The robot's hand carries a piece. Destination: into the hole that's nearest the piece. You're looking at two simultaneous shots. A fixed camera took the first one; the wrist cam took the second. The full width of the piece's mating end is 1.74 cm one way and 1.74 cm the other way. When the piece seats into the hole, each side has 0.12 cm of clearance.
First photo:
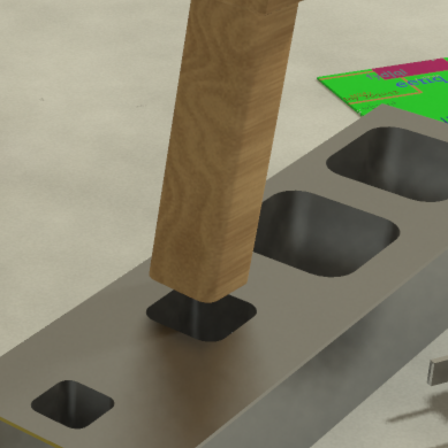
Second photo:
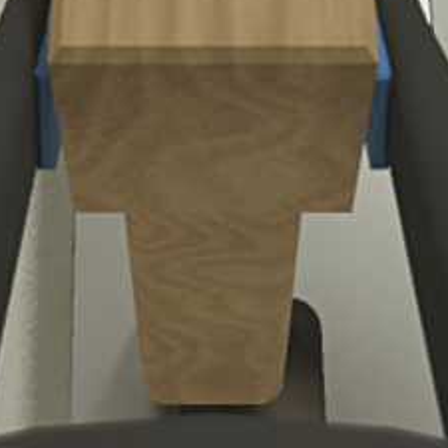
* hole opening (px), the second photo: (246, 375)
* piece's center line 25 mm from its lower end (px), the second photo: (213, 262)
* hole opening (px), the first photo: (201, 311)
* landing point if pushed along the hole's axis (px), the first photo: (196, 298)
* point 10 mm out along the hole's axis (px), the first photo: (204, 272)
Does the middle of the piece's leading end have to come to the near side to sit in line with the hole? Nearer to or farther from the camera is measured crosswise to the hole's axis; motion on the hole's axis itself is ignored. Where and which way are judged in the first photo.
yes
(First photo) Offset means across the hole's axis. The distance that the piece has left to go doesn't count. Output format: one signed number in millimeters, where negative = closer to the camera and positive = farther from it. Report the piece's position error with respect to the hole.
5.5
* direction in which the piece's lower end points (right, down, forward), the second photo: [0.00, 0.56, 0.83]
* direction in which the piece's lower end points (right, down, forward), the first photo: [-0.06, 0.88, 0.47]
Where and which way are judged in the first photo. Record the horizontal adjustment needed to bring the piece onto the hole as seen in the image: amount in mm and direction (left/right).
1.2 mm right
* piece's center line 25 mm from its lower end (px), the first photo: (215, 177)
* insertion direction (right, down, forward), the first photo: [0.03, 0.87, 0.50]
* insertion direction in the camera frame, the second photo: [0.04, 0.48, 0.87]
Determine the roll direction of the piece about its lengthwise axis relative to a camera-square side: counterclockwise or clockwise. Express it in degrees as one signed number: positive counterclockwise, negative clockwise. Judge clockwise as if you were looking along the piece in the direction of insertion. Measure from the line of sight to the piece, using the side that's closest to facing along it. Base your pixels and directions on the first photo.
-30
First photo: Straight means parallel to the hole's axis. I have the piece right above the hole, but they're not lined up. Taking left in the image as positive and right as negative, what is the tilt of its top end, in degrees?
-5°
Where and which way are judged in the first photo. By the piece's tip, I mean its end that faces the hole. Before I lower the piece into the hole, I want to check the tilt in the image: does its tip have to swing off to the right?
Yes
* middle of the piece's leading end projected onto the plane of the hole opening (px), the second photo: (214, 344)
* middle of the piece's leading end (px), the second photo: (213, 334)
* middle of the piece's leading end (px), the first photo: (198, 277)
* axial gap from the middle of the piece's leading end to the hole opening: 5.4 mm
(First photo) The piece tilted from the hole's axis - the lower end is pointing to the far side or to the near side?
near side
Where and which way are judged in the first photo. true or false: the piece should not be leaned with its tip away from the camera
false
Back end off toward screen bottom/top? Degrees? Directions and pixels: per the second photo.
Toward screen top, 5°
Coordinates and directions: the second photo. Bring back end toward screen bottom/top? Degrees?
Toward screen bottom, 5°
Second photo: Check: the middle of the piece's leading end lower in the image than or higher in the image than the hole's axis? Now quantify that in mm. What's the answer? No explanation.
3.9 mm higher
